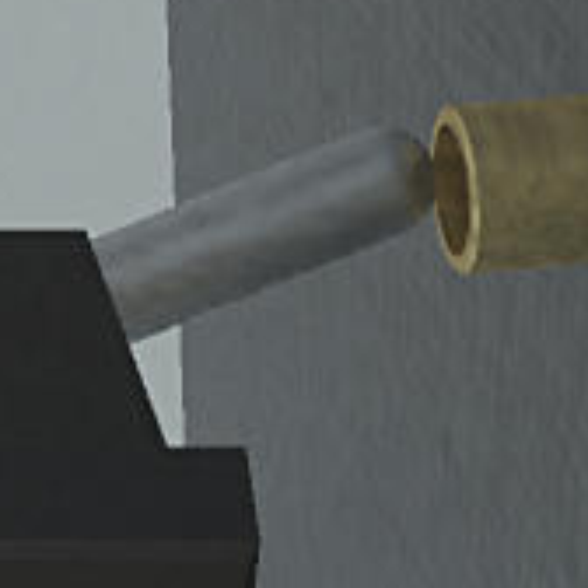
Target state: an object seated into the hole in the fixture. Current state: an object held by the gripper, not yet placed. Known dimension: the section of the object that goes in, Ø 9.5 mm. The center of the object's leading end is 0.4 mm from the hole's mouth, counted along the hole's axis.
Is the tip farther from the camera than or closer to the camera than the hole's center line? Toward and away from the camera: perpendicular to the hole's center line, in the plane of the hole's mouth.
Farther
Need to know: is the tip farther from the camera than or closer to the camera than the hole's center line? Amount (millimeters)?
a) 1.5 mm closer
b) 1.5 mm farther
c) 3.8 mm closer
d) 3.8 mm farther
d
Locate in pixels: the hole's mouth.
[450, 190]
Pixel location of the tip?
[431, 161]
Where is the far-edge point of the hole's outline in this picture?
[434, 191]
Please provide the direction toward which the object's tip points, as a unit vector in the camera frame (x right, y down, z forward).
[0.93, -0.38, 0.00]
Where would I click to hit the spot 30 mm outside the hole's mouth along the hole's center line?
[88, 222]
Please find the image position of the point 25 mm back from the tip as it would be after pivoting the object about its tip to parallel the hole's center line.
[138, 187]
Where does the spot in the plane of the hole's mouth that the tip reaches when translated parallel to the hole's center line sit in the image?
[436, 161]
